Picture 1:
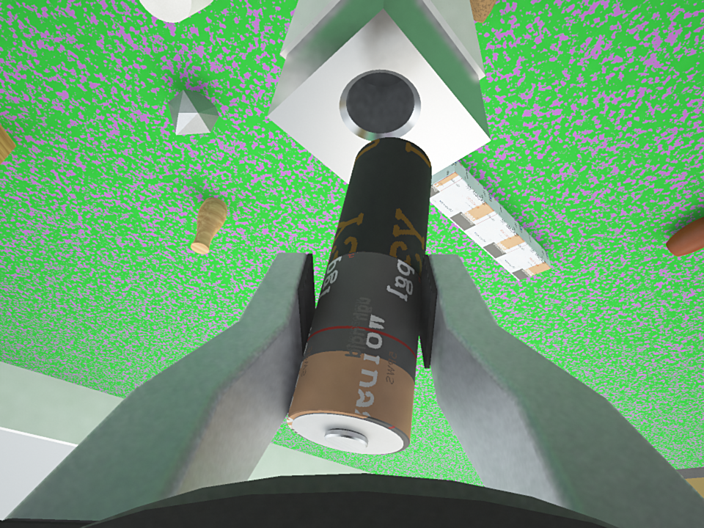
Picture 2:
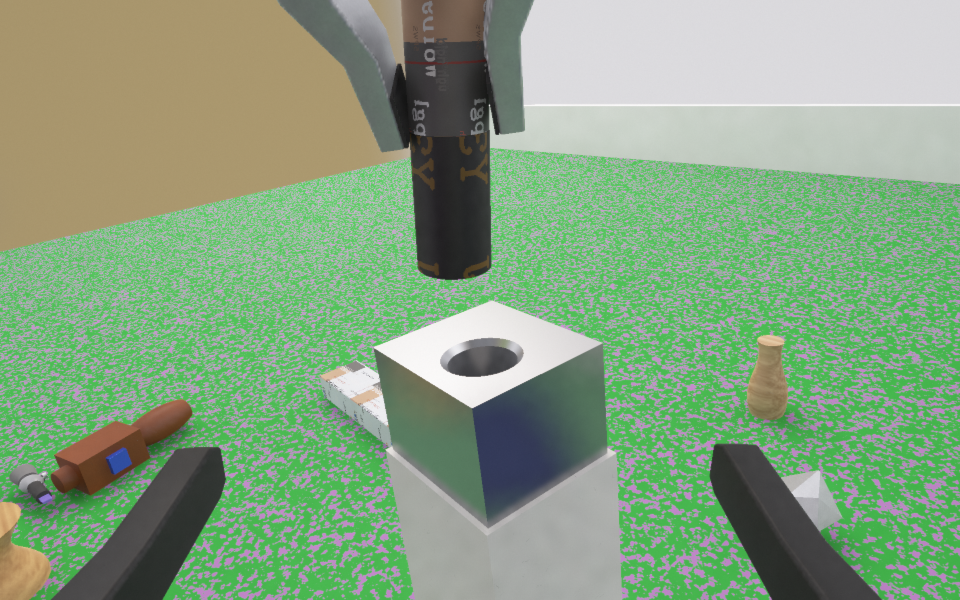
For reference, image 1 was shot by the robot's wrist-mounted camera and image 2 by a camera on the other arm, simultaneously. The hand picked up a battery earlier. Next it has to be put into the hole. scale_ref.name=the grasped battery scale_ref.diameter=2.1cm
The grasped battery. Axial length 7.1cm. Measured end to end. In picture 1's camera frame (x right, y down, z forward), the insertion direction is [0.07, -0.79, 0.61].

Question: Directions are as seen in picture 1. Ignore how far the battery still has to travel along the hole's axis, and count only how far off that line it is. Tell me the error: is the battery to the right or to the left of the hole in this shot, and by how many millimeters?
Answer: To the right, 4 millimeters
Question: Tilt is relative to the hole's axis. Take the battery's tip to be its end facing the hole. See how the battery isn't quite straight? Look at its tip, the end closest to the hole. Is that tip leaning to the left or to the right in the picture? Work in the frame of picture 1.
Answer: Right
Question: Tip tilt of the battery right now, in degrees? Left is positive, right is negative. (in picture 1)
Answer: -5.4°
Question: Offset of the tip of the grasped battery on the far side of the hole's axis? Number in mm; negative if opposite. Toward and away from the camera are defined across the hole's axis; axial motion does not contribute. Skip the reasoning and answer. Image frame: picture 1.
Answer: -1
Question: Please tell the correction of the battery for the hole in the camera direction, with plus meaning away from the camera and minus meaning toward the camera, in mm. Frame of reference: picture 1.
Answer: +1 mm
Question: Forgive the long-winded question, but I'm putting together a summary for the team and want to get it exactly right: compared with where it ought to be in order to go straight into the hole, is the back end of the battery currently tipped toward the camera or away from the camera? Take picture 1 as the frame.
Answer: Toward
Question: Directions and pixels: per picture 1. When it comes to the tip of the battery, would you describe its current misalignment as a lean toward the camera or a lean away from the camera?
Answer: Away
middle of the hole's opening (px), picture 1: (379, 108)
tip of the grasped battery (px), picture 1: (392, 169)
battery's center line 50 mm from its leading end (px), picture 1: (364, 331)
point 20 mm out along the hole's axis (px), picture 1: (377, 149)
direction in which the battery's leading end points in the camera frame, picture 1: [0.17, -0.77, 0.62]
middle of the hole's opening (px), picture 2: (481, 356)
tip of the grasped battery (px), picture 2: (454, 266)
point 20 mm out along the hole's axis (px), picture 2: (474, 295)
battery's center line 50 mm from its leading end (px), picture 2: (447, 82)
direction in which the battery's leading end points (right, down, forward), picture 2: [0.02, 0.91, 0.41]
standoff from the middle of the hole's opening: 29 mm
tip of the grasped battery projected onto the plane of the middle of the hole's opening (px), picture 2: (466, 358)
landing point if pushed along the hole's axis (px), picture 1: (394, 105)
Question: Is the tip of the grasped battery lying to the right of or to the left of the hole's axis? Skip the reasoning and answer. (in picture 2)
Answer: left
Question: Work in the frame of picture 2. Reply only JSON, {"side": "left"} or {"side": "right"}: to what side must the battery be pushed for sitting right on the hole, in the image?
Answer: {"side": "right"}
